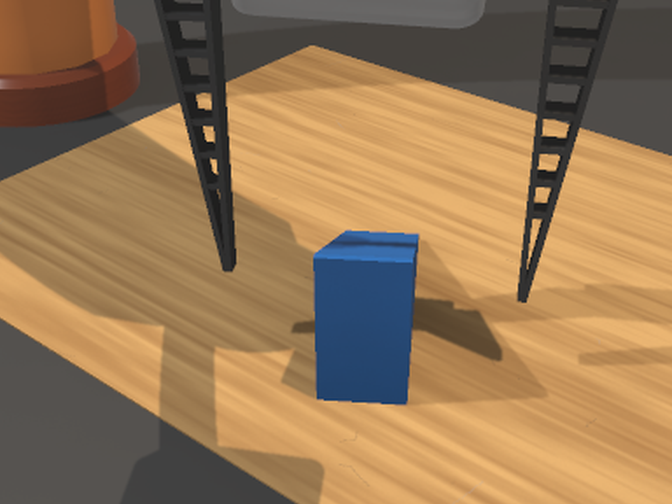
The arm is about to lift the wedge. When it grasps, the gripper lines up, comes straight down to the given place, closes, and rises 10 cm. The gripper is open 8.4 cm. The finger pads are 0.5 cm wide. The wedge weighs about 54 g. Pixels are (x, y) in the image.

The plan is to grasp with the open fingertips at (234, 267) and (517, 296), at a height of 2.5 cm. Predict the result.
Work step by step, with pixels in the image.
Way in: clear.
The fingers overlap it by 1.3 cm from their tips.
Width at the pads: 2.6 cm
Once gripped, the pads press on it about 5° from head-on.
Weight: about 54 g
Center of mass: (370, 292), 0.6 cm horizontally from the middle of where it's gripped
The pads can hold that.
Answer: It's held firmly, and lifts cleanly.
